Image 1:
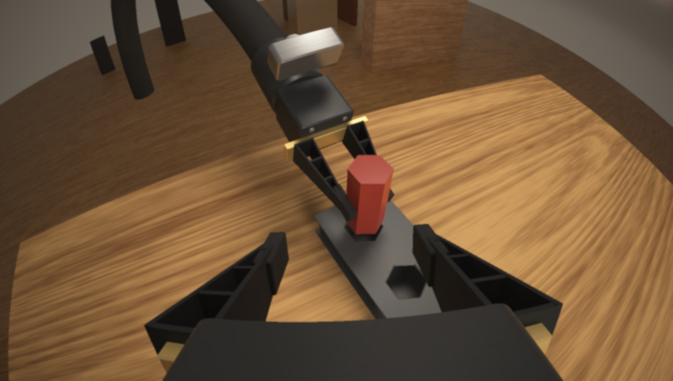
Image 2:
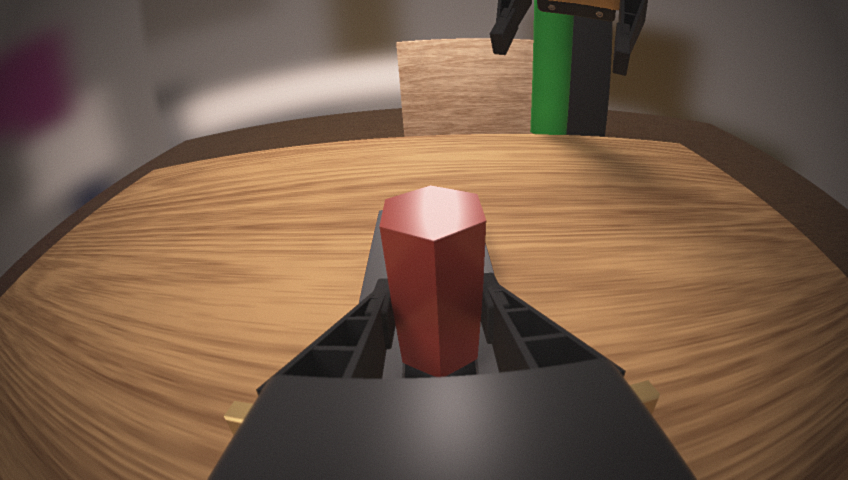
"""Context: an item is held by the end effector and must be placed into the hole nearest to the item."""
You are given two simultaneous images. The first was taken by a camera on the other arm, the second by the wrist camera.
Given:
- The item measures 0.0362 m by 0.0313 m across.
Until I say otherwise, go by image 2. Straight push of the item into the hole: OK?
Yes. It's lined up and straight, so slide it straight in.
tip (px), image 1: (364, 219)
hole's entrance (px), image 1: (363, 226)
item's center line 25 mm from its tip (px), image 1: (366, 202)
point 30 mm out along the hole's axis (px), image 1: (366, 206)
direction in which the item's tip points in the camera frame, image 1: [-0.01, 0.67, 0.74]
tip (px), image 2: (439, 344)
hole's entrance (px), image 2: (439, 359)
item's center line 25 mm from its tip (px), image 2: (437, 303)
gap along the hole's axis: 10.7 mm
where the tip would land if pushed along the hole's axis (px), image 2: (439, 359)
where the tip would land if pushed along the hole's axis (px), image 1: (363, 226)
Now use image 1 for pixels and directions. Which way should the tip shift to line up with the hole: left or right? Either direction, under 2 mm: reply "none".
none
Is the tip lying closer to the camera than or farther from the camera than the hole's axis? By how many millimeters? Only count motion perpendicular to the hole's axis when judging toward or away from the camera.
0.0 mm
